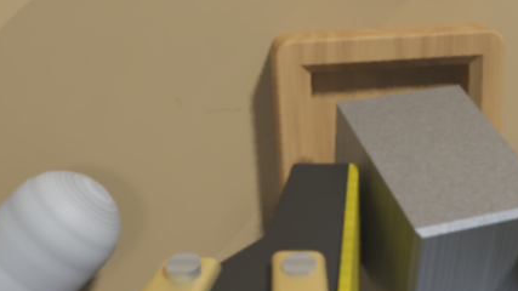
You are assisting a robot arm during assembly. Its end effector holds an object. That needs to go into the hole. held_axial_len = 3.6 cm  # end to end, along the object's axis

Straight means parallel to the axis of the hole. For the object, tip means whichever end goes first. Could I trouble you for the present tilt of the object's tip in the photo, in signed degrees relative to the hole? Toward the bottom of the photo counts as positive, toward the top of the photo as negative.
-18°
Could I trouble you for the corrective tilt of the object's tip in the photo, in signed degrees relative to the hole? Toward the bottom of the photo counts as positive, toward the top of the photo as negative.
+18°
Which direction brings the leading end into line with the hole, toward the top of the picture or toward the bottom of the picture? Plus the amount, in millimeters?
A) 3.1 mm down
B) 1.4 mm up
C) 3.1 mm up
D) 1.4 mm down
A
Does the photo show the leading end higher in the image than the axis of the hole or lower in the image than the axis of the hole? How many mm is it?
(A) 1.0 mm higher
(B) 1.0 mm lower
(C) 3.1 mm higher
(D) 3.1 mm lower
C
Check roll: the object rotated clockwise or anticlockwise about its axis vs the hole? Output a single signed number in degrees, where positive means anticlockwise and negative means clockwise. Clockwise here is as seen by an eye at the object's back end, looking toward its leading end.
1
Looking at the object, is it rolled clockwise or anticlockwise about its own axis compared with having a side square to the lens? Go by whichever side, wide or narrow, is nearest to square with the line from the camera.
Clockwise
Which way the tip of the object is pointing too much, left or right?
It points too much to the left.
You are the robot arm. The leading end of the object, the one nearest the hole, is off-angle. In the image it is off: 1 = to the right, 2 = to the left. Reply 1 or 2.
2
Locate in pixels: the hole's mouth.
x=395, y=149
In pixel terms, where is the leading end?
x=392, y=145
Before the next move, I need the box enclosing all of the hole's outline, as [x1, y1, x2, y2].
[311, 65, 472, 231]
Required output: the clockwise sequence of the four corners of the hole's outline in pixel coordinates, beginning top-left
x=311, y=75, x=472, y=65, x=469, y=215, x=319, y=231
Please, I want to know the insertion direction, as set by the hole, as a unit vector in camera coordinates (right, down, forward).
[-0.24, -0.36, 0.90]
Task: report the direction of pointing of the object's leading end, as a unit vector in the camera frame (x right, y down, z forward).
[-0.37, -0.61, 0.70]
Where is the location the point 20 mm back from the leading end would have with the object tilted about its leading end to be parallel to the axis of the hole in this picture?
x=421, y=180
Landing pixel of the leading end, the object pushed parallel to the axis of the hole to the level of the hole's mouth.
x=383, y=134
